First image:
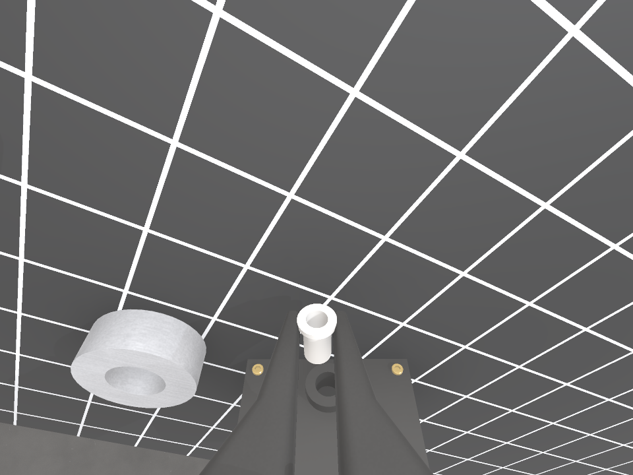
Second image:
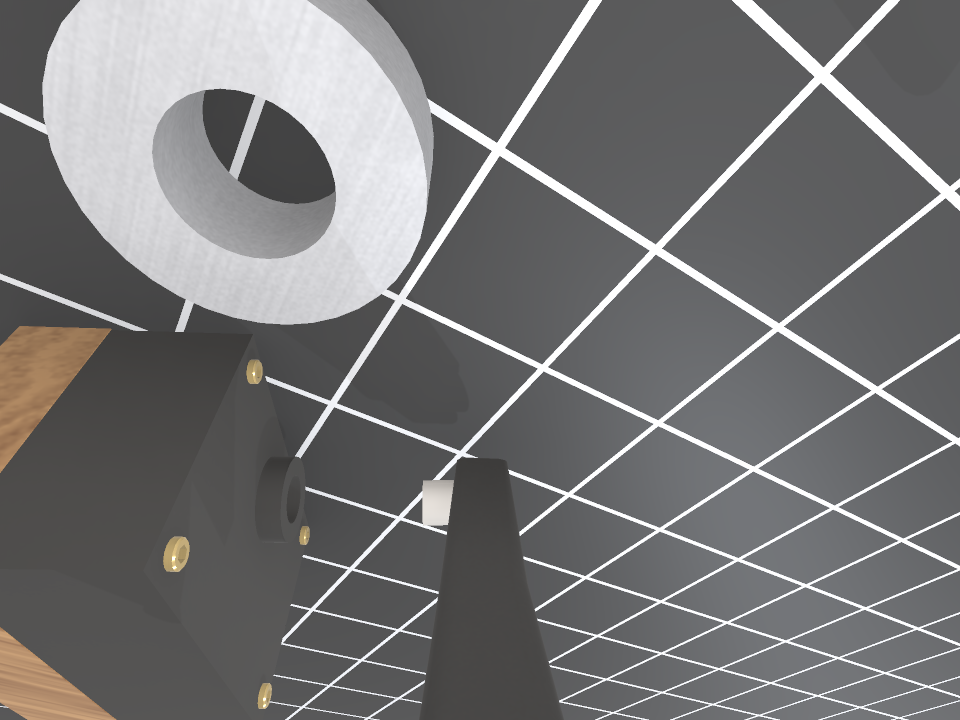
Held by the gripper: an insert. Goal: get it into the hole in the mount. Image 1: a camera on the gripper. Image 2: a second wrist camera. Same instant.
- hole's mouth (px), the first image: [328, 383]
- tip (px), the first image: [317, 352]
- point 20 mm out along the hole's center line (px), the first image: [328, 358]
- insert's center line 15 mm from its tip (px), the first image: [317, 326]
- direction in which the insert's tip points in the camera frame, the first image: [0.02, 0.78, 0.63]
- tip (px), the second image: [423, 502]
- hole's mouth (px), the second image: [293, 499]
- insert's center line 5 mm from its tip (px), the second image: [445, 502]
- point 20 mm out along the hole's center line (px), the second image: [380, 500]
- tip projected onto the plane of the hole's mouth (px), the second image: [286, 500]
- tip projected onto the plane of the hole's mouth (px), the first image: [317, 391]
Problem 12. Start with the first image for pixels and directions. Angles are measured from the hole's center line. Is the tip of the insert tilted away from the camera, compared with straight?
No
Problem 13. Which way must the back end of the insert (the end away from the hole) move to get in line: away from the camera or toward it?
Toward it
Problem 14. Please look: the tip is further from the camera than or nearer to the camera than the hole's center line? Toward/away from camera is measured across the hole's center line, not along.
nearer
